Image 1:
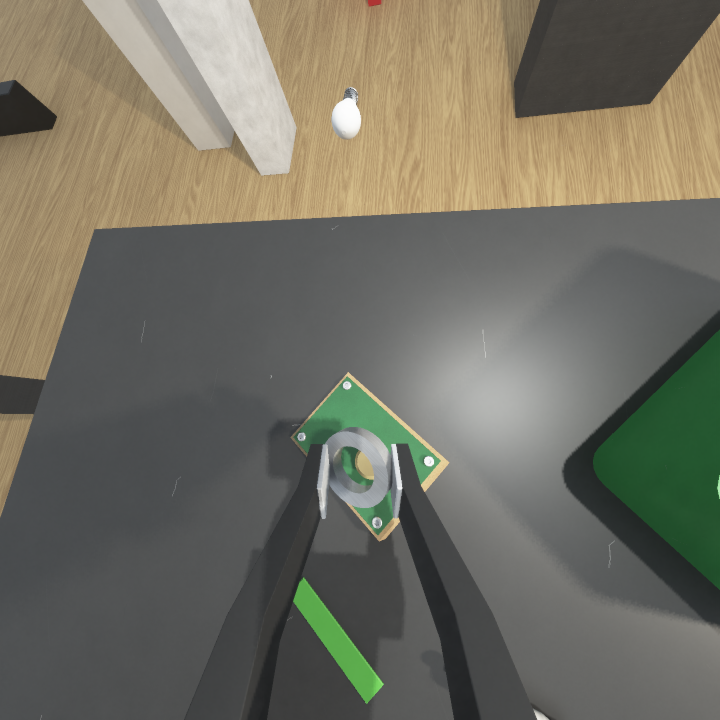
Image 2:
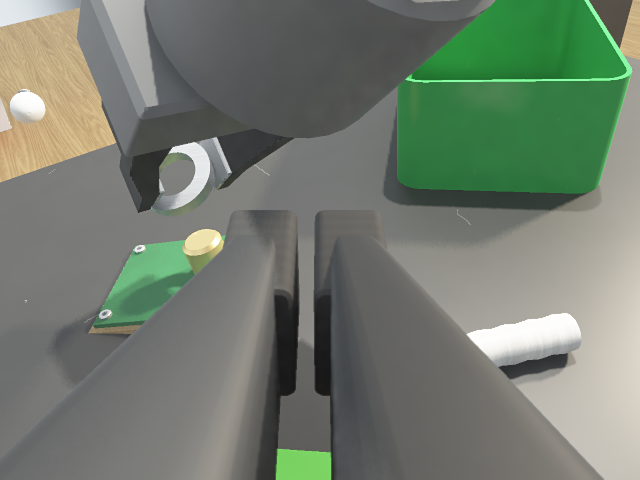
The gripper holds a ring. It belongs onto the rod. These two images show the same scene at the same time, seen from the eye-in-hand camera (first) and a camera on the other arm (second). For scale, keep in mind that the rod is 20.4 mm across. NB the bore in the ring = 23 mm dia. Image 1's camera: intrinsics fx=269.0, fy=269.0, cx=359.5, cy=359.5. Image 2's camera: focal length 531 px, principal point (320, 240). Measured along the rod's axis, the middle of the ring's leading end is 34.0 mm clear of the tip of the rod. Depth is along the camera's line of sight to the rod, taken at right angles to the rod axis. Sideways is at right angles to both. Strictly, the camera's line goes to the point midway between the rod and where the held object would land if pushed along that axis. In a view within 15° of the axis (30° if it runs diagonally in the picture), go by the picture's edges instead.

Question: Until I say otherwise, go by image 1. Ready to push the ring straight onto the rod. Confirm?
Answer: Not yet. Swing the ring's rear end 17.0 deg right and 21.5 deg up in the image, pivoting on its leading end. Move the ring 2.7 mm left and 1.3 mm down in the image. Then guide it straight on.
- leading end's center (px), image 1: (360, 463)
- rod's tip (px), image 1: (370, 461)
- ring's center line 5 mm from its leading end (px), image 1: (354, 467)
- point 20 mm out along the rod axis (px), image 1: (362, 463)
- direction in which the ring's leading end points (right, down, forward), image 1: [0.51, -0.12, 0.85]
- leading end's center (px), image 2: (178, 181)
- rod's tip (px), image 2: (200, 239)
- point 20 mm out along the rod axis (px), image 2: (185, 208)
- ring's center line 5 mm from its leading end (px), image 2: (174, 176)
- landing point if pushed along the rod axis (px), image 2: (203, 235)
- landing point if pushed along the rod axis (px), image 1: (374, 459)

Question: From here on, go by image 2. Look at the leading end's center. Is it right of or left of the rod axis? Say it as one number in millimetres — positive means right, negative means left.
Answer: 2.3

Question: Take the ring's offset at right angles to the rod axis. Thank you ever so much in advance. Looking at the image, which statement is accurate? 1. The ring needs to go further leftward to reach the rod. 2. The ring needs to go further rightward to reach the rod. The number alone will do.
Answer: 1
